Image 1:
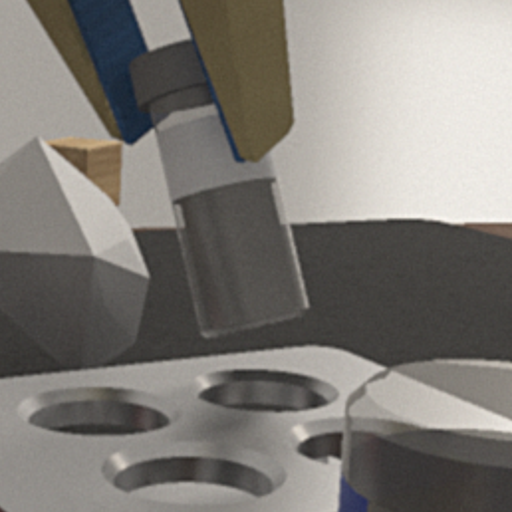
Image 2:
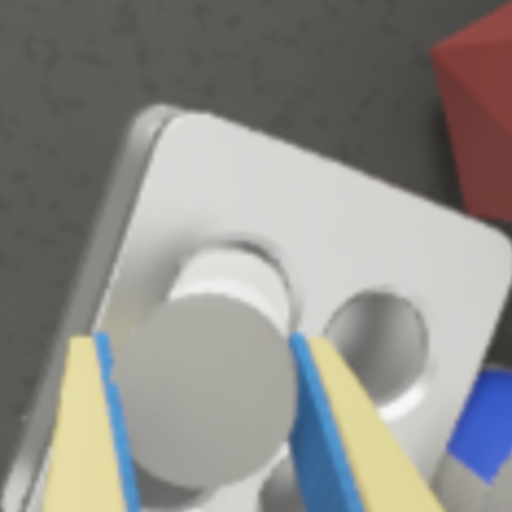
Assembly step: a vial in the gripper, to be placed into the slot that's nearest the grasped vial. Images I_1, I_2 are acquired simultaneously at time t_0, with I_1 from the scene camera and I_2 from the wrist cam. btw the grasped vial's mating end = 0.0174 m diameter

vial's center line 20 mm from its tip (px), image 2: [219, 342]
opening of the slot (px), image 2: [235, 305]
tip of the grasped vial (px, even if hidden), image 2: [230, 307]
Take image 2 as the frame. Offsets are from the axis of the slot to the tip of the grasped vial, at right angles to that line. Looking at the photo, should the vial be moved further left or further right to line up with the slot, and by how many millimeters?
Further right, 3.8 mm
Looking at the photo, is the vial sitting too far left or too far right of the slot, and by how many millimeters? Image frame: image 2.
Too far left, 3.8 mm
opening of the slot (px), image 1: [263, 389]
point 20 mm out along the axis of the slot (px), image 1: [271, 262]
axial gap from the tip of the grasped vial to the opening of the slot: 8.9 mm
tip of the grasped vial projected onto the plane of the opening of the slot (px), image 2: [213, 294]
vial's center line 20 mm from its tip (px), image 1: [227, 202]
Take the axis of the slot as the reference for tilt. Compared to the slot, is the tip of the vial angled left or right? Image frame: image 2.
Right.
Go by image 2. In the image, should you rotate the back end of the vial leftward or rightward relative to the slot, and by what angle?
Rightward, 21°
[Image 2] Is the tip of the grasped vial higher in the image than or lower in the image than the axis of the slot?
higher
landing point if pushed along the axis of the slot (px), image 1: [253, 382]
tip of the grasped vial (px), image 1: [256, 326]
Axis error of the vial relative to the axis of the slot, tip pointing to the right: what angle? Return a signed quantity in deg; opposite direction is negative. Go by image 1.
16
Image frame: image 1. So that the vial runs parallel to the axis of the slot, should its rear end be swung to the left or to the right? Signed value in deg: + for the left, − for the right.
-16
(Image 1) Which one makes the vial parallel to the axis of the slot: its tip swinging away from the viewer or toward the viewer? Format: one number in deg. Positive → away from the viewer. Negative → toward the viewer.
14
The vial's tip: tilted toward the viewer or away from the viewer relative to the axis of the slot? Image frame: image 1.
toward
